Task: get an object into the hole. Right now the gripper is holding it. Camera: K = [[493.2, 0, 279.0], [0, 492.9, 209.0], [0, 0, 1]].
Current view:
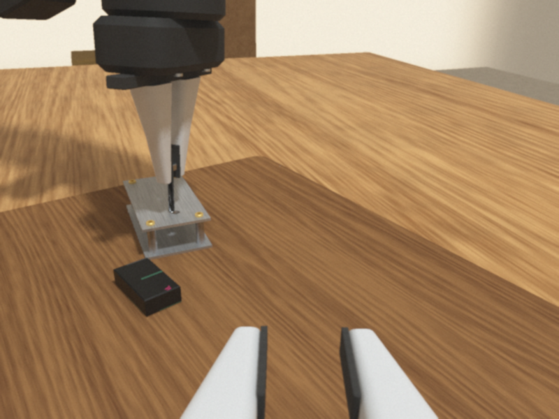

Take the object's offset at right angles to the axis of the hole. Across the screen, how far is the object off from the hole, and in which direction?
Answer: 2 mm to the left
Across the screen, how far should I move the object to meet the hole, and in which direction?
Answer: 2 mm to the right
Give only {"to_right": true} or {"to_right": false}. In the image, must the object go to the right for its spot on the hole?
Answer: {"to_right": true}
